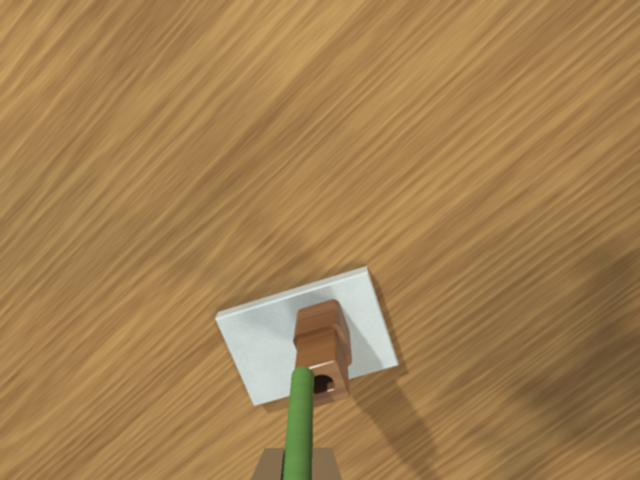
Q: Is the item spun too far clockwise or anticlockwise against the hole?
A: clockwise
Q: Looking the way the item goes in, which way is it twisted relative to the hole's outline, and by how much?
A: Clockwise, 18°
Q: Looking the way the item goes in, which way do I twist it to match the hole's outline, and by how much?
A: Counterclockwise, 18°
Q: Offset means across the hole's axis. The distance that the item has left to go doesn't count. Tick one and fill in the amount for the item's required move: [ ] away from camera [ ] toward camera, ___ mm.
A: Away from camera, 4.0 mm
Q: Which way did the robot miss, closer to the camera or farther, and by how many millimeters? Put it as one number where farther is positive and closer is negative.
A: -4.0 mm
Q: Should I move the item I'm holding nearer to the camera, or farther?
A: I should move it farther.
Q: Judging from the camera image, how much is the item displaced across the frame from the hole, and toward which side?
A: 7.3 mm toward the left
